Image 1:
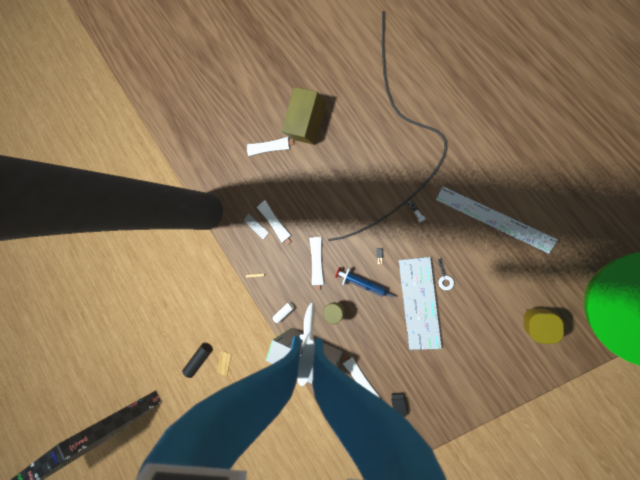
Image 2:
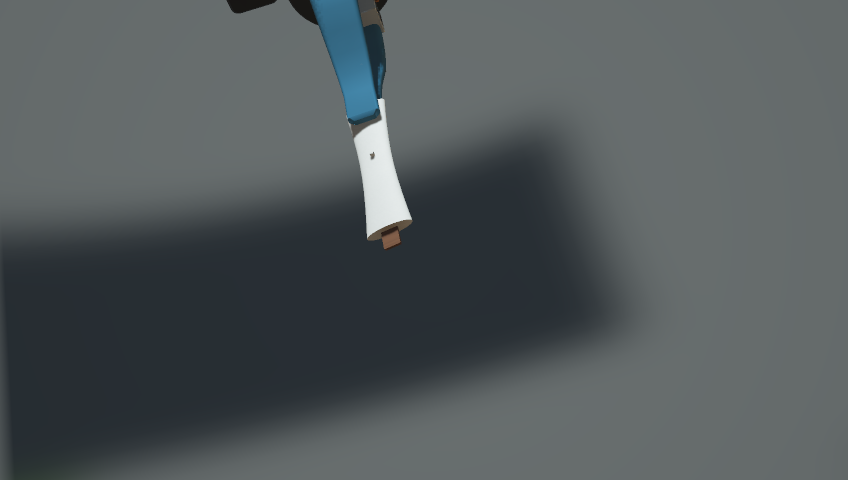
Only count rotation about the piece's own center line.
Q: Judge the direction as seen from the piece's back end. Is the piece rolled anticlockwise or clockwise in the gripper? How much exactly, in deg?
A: 8 degrees clockwise
